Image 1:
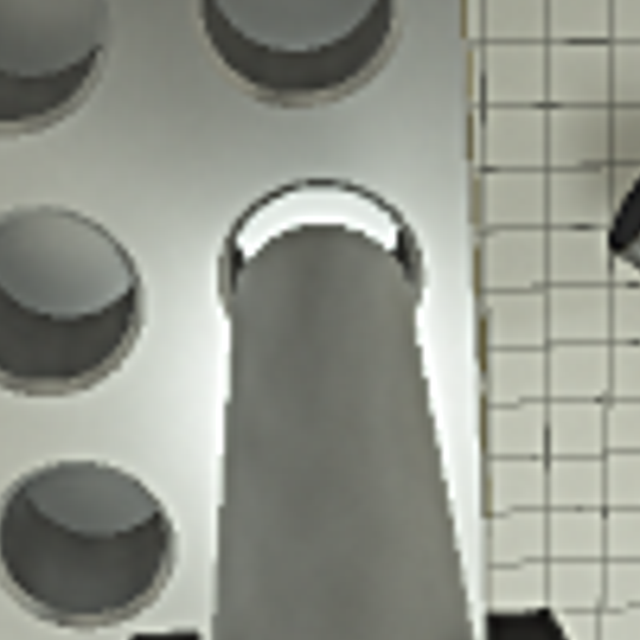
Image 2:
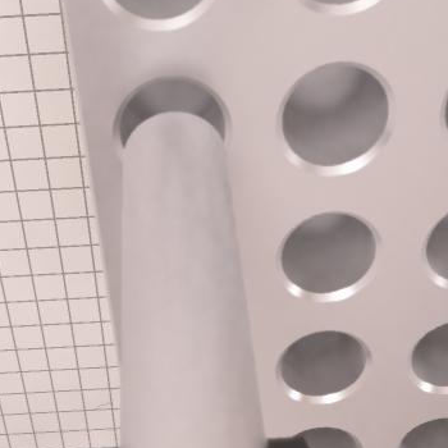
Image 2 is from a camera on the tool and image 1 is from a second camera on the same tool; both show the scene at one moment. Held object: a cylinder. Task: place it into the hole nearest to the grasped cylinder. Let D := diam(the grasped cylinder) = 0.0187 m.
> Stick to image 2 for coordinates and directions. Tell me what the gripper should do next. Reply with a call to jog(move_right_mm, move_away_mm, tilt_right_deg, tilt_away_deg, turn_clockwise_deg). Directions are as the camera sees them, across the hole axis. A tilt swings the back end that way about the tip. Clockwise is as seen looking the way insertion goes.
jog(-0.1, -0.2, 0, 0, 0)
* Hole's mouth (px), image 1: (320, 278)
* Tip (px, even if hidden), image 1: (321, 301)
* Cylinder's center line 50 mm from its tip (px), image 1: (335, 523)
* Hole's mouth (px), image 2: (172, 134)
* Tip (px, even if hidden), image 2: (174, 155)
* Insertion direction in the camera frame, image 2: [-0.04, -0.72, 0.69]
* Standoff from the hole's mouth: 7.3 mm
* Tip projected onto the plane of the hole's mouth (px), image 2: (173, 135)
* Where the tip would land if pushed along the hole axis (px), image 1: (320, 277)

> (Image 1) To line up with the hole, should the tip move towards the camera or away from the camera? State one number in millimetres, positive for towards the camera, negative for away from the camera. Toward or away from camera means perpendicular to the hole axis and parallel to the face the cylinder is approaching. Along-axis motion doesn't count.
-0.2
